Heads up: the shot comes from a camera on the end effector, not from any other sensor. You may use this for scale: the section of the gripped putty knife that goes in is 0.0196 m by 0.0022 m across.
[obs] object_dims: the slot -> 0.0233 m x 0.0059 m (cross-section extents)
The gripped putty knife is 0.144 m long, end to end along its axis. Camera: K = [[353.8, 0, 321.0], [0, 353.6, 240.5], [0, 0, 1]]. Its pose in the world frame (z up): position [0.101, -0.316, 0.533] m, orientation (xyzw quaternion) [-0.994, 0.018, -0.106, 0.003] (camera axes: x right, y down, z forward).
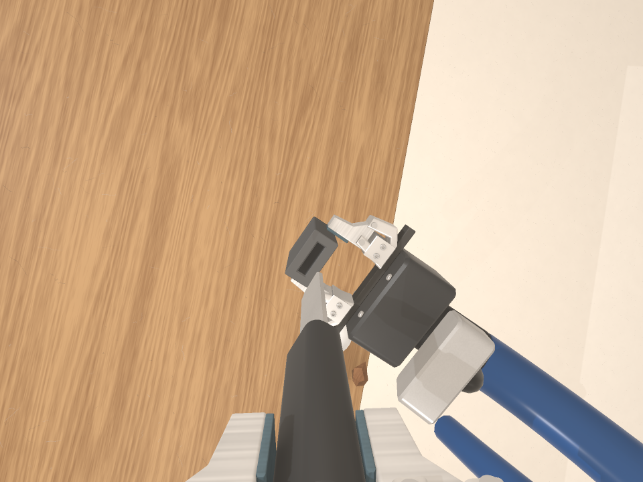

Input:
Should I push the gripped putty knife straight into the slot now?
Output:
No. Roll the gripped putty knife 3.9° clockwise, as seen from its back end. Shift the gripped putty knife 6 mm closer to the camera. Then slide it straight in.

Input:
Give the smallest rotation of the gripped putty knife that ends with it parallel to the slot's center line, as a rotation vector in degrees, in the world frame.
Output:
[0, 0, 0]

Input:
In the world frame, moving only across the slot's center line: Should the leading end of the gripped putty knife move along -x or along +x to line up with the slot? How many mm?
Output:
0 mm

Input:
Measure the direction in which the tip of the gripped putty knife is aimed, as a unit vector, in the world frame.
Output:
[0.18, 0.24, -0.96]

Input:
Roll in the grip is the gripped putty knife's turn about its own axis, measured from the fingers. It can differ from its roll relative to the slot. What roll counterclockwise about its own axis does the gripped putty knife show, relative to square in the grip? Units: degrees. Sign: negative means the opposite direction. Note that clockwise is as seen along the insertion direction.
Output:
-31.5

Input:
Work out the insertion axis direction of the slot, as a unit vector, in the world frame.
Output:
[0.18, 0.24, -0.96]
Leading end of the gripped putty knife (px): (311, 282)
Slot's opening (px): (311, 259)
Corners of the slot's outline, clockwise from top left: (317, 242), (325, 247), (305, 275), (297, 271)
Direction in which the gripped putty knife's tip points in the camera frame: [-0.03, -0.23, 0.97]
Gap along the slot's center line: 26 mm
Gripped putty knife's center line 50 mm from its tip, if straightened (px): (312, 320)
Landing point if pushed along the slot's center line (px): (311, 268)
